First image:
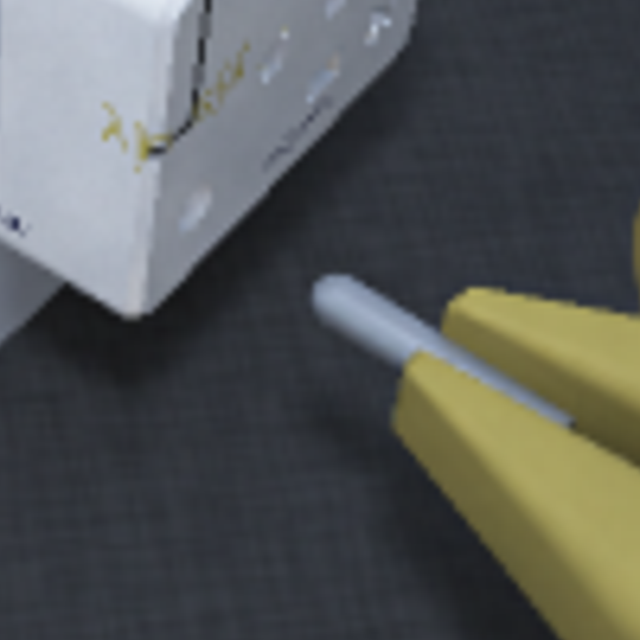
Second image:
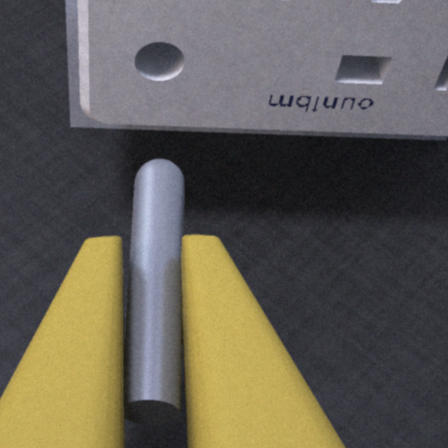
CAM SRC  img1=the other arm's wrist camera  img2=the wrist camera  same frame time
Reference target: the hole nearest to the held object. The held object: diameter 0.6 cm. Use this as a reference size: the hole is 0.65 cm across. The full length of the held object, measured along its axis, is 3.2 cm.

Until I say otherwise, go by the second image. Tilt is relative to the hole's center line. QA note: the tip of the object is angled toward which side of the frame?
Right
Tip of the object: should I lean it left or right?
Left.
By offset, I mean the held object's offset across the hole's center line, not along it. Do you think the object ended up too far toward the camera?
No
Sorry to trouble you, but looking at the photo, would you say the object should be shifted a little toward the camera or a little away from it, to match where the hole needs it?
toward
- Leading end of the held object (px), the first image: (316, 287)
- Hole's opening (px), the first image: (196, 206)
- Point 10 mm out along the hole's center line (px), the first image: (270, 250)
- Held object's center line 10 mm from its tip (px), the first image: (390, 334)
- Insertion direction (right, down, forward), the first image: [-0.77, -0.48, 0.42]
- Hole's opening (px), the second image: (159, 61)
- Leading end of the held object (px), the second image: (160, 165)
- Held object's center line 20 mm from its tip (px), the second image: (154, 307)
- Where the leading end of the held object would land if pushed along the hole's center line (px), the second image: (159, 71)
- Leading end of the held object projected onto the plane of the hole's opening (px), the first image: (195, 215)
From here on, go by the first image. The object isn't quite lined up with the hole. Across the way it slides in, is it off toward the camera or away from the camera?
away
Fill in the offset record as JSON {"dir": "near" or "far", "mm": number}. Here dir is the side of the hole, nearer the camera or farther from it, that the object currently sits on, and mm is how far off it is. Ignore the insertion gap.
{"dir": "far", "mm": 1.3}
